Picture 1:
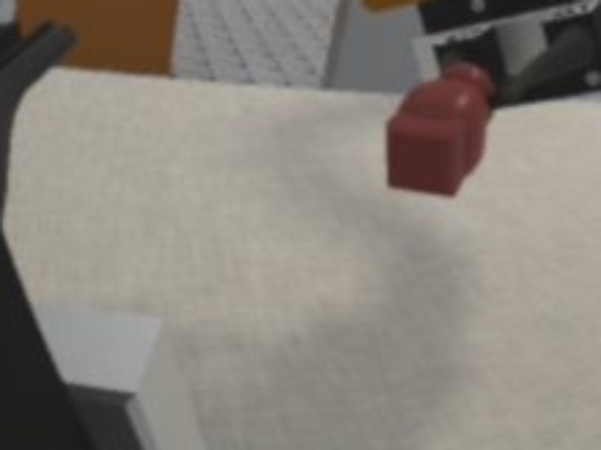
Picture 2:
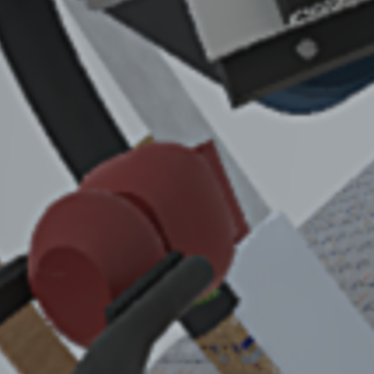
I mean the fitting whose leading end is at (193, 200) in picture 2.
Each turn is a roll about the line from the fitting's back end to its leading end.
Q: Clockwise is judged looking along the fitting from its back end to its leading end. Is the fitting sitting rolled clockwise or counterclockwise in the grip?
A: Counterclockwise
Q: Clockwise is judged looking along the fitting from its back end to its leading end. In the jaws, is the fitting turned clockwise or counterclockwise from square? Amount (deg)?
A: Counterclockwise, 18°
